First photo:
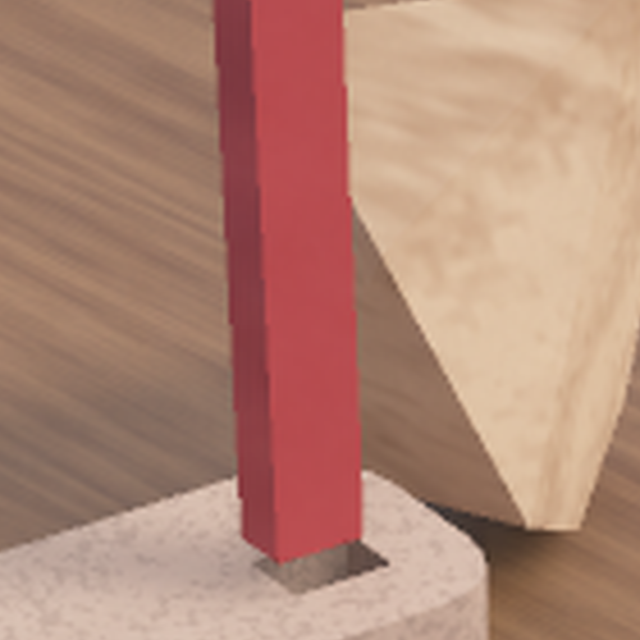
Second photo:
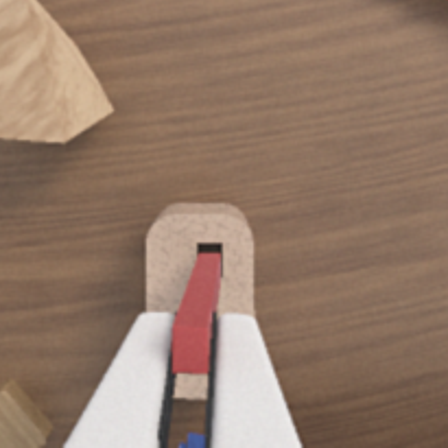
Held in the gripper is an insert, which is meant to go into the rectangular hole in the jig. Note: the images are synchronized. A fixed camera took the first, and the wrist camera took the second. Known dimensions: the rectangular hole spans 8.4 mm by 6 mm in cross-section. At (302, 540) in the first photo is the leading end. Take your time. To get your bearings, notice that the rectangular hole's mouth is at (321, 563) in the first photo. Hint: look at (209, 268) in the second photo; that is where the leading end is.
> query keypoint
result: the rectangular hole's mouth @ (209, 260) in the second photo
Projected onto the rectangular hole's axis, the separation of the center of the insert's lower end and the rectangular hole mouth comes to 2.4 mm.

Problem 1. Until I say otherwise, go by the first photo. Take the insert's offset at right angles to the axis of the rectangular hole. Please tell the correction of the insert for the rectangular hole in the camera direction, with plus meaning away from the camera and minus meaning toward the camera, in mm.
+0.8 mm
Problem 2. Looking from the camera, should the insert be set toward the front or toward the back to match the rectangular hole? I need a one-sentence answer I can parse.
It should be set toward the back.
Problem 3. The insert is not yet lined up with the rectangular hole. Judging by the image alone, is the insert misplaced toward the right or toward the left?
Toward the left
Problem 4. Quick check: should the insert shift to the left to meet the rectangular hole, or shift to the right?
It should shift to the right.
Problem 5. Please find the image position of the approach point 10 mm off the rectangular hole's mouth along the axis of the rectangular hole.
(318, 442)
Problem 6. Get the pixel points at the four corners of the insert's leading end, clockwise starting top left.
(241, 541), (327, 513), (364, 539), (278, 567)
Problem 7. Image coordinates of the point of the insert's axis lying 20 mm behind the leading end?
(291, 288)
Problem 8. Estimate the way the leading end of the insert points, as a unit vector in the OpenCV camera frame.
[-0.01, 0.86, 0.51]
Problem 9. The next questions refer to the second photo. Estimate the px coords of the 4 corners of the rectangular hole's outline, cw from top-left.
(196, 242), (222, 242), (223, 277), (196, 277)
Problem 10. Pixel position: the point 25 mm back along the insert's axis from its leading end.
(204, 290)
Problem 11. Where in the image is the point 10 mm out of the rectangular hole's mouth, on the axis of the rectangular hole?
(209, 267)
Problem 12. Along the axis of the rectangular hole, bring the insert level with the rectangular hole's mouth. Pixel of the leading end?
(209, 266)
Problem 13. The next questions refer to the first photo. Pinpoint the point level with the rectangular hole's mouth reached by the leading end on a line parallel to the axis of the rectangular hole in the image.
(303, 569)
